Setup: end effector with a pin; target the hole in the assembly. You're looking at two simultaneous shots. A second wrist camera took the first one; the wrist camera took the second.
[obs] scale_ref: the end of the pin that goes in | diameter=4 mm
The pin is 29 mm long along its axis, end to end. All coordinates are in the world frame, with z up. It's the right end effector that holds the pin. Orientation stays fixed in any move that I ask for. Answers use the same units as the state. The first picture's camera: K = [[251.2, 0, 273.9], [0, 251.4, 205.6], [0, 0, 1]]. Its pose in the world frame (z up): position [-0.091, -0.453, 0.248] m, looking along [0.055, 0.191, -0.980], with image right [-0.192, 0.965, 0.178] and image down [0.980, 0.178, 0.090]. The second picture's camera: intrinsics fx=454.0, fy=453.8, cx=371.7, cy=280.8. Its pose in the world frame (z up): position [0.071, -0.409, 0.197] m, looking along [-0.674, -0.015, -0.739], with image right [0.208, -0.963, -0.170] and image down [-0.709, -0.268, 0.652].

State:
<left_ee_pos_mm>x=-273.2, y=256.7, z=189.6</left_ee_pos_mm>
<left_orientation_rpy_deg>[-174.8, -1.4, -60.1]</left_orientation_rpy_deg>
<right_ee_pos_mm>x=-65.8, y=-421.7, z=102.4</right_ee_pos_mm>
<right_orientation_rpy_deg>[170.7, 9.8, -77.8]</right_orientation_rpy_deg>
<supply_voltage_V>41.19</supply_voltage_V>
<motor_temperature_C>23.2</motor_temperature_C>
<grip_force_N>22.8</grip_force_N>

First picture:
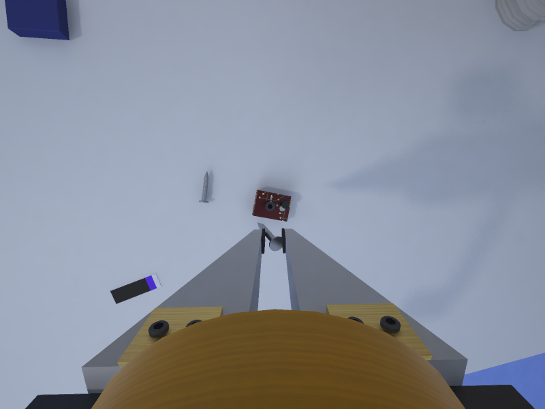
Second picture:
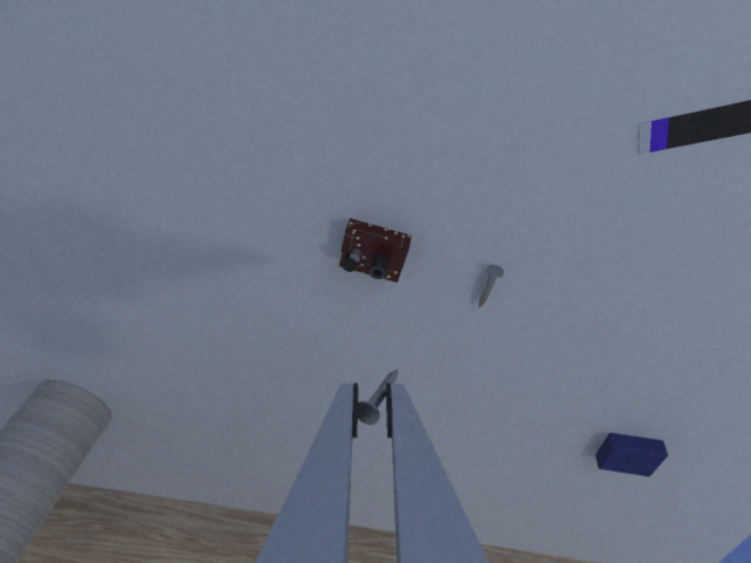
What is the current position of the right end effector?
x=-65.8, y=-421.7, z=102.4
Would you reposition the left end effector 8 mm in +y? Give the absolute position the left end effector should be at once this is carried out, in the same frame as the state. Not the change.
x=-273.2, y=264.7, z=189.6
